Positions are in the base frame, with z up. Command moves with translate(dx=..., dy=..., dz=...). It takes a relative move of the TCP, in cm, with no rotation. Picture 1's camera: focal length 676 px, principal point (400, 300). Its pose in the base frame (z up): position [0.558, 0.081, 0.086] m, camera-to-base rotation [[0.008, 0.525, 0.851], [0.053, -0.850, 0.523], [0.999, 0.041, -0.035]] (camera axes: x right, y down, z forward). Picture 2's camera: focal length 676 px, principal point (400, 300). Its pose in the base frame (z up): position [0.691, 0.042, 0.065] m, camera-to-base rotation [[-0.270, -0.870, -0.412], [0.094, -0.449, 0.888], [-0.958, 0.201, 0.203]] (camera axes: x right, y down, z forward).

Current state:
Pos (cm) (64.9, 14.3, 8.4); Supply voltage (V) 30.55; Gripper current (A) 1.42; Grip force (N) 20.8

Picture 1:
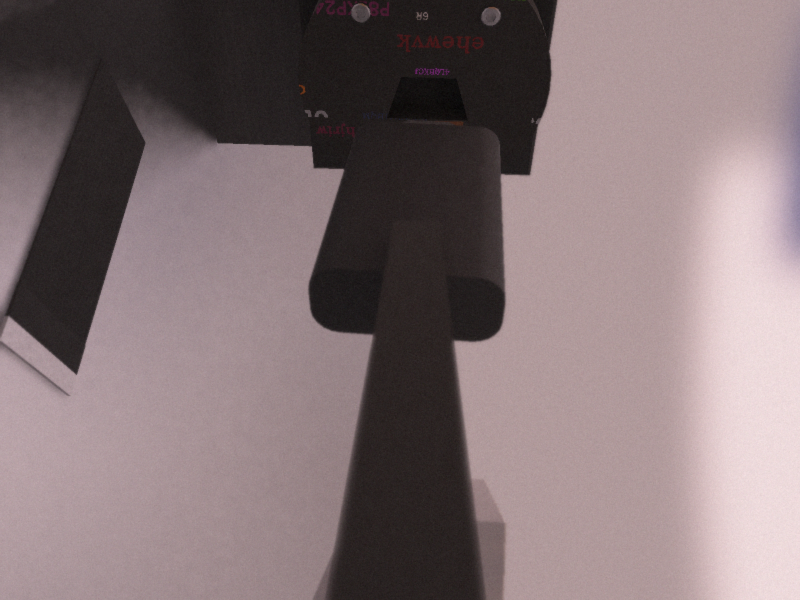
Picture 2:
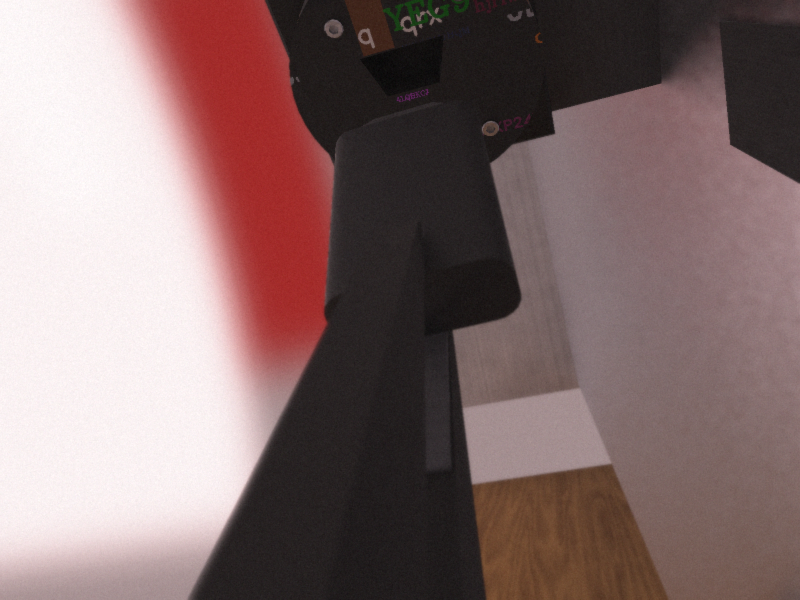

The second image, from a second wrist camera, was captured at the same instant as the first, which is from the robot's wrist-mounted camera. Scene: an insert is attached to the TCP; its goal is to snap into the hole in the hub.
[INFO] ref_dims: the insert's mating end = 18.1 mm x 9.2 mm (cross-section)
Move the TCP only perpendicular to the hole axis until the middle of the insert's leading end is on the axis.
translate(dx=0.2, dy=-0.1, dz=-0.1)

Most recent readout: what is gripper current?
1.42 A

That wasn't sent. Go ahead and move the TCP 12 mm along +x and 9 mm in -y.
translate(dx=1.2, dy=-0.9, dz=0.0)
